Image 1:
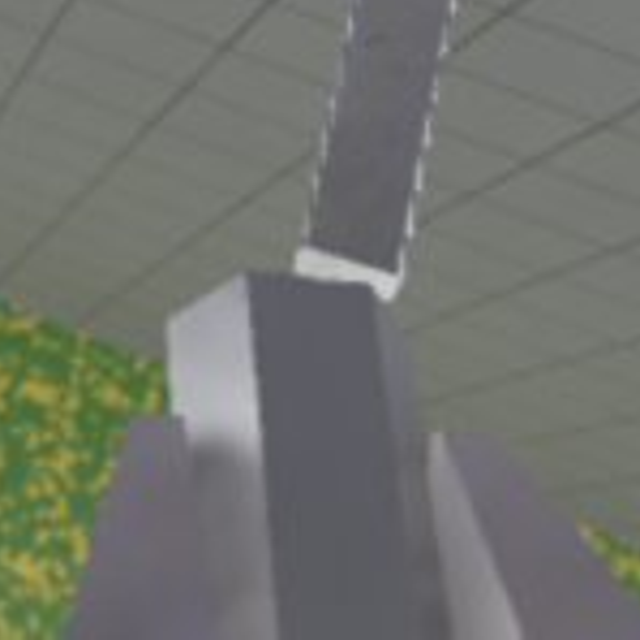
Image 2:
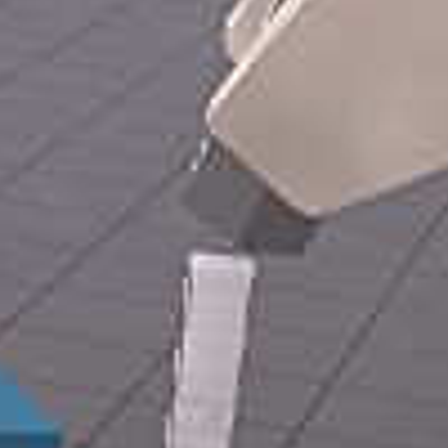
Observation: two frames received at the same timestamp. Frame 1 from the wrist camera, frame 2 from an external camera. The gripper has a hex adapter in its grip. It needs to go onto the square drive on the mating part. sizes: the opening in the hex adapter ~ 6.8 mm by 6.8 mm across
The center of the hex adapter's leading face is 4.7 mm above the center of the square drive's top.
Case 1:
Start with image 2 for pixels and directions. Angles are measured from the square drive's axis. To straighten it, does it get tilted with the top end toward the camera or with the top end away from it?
Top away
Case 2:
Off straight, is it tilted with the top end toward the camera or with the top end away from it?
Top toward
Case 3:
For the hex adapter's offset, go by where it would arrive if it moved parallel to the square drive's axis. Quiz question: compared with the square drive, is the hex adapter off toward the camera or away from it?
Away from it
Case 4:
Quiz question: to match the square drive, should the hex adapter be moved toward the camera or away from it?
Toward it
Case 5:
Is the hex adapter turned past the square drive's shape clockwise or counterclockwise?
counterclockwise
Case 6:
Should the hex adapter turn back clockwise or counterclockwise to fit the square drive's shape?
clockwise
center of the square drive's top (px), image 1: (346, 274)
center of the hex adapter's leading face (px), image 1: (287, 326)
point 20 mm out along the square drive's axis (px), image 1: (277, 607)
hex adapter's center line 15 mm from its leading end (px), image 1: (313, 577)
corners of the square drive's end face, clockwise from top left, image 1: (300, 246), (401, 278), (390, 301), (294, 271)
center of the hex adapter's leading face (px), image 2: (245, 213)
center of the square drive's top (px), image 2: (222, 263)
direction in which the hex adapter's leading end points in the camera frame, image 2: [-0.37, 0.77, 0.52]
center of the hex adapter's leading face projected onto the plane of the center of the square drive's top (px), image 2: (239, 258)
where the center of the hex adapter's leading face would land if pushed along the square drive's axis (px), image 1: (303, 253)
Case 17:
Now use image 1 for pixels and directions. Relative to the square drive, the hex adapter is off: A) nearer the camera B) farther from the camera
A
